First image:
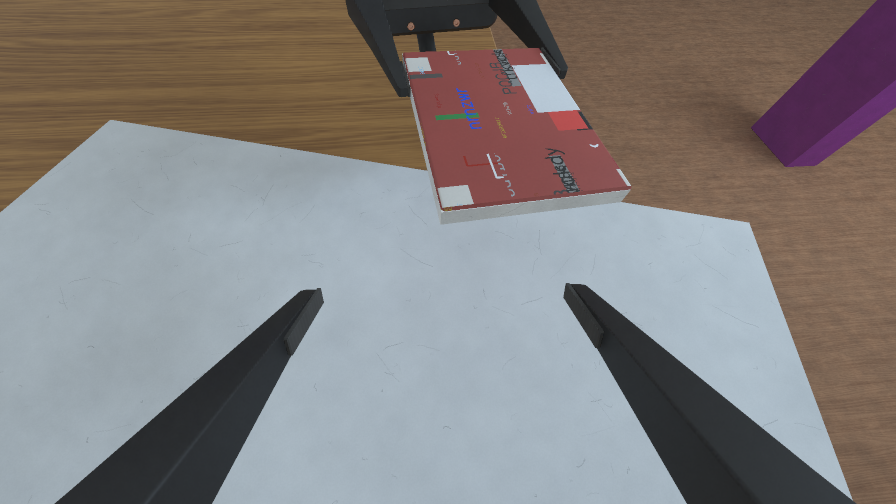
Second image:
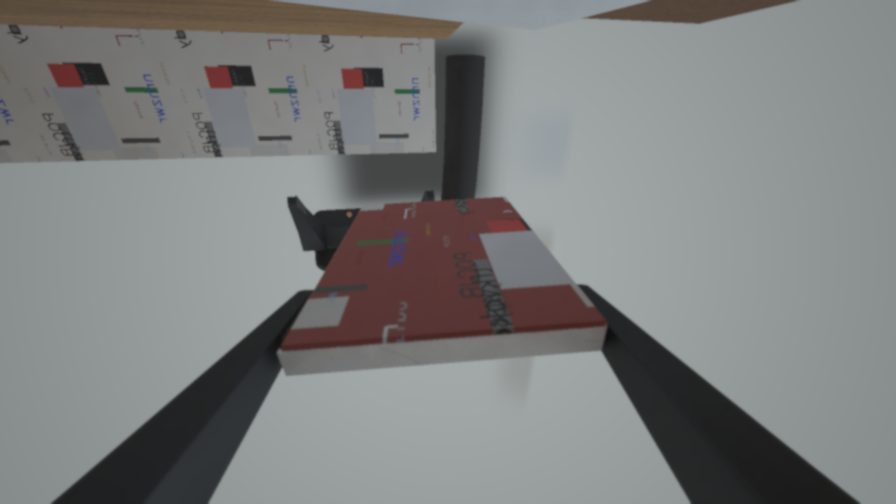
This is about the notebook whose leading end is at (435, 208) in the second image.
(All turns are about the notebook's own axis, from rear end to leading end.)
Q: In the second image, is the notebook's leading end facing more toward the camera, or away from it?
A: away

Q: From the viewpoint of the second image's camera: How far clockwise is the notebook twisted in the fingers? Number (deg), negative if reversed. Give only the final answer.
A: -1.9
